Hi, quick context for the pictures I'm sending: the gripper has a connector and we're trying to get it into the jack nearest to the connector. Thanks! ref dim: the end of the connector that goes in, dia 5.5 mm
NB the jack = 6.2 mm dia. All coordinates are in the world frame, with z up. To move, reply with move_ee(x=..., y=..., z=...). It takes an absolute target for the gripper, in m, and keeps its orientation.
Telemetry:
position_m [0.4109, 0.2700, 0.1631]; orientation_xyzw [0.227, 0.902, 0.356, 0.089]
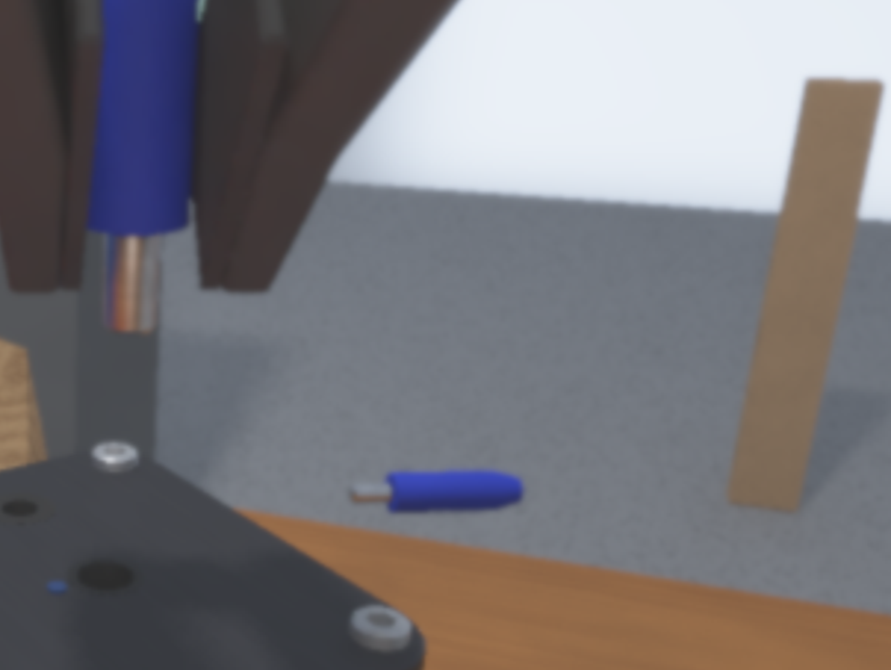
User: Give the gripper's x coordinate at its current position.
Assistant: 0.4109 m
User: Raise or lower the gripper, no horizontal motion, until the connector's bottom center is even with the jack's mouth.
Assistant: move_ee(x=0.4109, y=0.2700, z=0.1361)
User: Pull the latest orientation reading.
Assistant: [0.227, 0.902, 0.356, 0.089]
